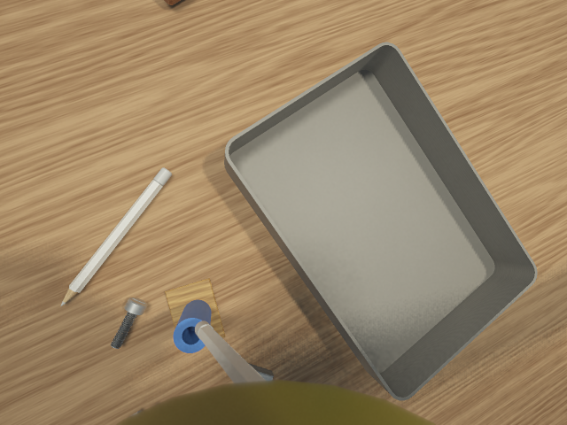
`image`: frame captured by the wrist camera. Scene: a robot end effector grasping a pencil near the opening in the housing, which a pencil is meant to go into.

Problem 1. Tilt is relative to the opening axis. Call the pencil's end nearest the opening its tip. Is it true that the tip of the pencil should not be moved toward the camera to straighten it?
No
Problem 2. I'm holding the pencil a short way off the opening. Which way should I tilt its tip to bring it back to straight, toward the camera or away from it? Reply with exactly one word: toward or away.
toward
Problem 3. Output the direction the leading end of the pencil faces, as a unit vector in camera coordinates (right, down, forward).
[-0.41, 0.12, 0.90]
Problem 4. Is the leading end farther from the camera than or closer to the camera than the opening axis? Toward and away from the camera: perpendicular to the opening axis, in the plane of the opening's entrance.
Closer
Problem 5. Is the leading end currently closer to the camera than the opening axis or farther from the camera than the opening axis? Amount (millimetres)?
Closer, 9.3 mm
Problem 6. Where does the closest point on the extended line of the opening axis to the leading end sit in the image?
[189, 341]
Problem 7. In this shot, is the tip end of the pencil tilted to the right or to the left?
It's tilted to the left.
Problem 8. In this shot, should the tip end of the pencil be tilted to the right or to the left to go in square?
It should be tilted to the right.
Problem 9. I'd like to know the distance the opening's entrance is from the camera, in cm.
23.4 cm
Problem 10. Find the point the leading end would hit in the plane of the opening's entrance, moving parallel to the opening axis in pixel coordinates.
[203, 322]
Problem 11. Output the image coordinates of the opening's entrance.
[191, 335]
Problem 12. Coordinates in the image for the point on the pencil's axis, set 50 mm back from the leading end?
[221, 349]
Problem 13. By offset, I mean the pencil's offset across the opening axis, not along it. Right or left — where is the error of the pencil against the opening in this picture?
Right
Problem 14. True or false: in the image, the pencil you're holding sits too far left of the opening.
False
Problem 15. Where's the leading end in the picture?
[202, 328]
